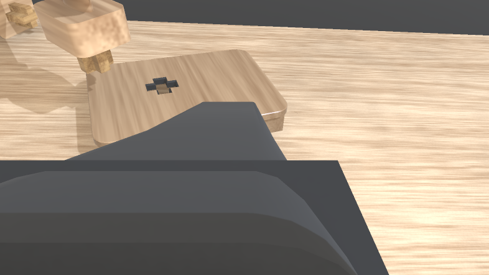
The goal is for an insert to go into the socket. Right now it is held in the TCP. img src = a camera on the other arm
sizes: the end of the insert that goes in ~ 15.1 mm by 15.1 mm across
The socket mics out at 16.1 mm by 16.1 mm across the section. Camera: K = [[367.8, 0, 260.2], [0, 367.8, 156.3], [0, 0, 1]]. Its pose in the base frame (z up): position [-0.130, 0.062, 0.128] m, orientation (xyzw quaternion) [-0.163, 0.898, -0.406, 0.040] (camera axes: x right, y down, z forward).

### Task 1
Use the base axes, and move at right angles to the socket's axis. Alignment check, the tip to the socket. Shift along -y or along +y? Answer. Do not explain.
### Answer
-y
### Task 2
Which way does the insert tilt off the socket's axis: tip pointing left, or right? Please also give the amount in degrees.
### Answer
right, 3 deg
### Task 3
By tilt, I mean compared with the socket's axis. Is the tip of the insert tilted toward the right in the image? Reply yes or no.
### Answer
yes
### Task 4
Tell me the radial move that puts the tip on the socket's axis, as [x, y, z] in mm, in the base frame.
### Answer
[-21.5, -21.7, 0.0]
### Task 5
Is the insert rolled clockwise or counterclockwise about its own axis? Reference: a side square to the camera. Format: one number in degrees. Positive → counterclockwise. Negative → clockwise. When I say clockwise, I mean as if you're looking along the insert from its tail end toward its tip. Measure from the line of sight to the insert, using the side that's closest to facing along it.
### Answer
24
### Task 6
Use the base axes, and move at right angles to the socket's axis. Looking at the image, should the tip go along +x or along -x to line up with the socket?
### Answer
-x
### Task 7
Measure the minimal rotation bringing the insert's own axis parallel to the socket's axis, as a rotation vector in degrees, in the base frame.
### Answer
[1, -3, 0]
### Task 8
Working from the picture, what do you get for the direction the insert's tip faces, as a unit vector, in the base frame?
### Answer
[-0.05, -0.02, -1.00]
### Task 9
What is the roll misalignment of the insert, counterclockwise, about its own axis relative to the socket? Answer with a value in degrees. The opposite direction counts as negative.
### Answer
28
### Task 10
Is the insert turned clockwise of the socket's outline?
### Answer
No.
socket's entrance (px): x=162, y=85
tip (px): x=98, y=67
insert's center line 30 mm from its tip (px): x=78, y=6
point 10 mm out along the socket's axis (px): x=159, y=69
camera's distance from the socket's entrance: 22.0 cm
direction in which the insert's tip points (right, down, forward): [0.00, 0.74, 0.67]
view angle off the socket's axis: 59 deg
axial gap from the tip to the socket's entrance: 17 mm
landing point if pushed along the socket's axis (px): x=105, y=95
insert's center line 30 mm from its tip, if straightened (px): x=82, y=6
